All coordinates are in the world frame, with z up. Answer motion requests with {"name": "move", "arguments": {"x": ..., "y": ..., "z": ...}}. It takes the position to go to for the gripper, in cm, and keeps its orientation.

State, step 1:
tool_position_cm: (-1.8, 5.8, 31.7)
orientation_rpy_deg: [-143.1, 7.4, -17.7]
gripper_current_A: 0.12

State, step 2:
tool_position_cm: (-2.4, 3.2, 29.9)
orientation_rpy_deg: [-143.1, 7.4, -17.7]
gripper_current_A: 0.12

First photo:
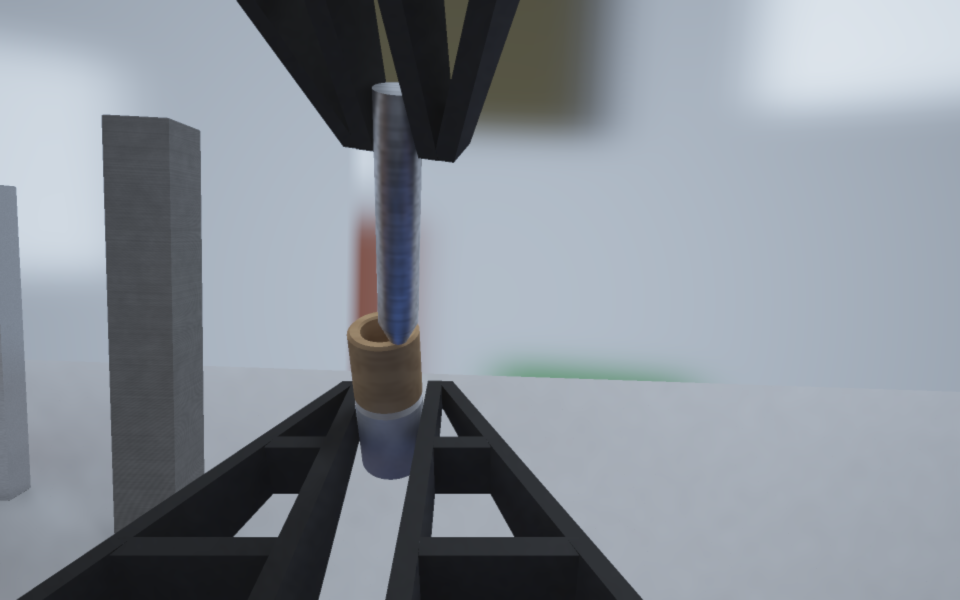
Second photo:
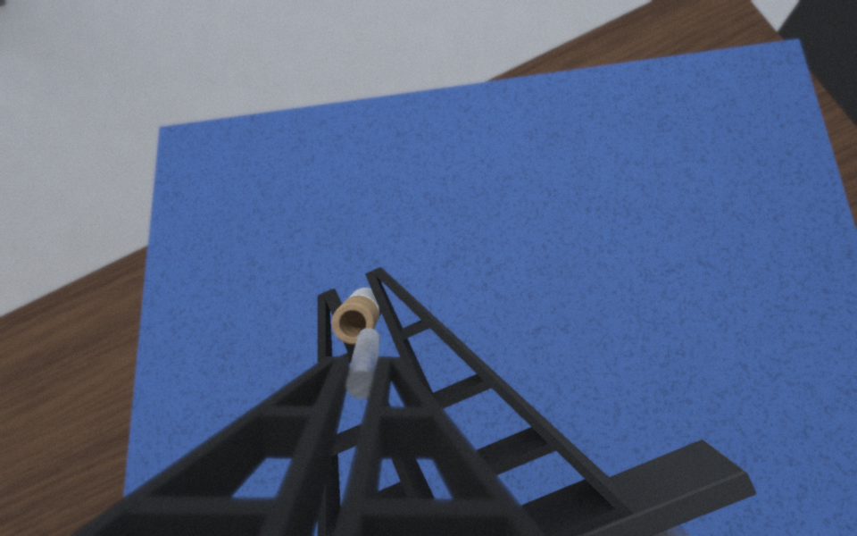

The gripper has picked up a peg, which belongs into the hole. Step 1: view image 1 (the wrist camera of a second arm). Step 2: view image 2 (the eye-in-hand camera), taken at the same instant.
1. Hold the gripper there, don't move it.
{"name": "move", "arguments": {"x": -2.4, "y": 3.2, "z": 29.9}}
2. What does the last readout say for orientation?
[-143.1, 7.4, -17.7]
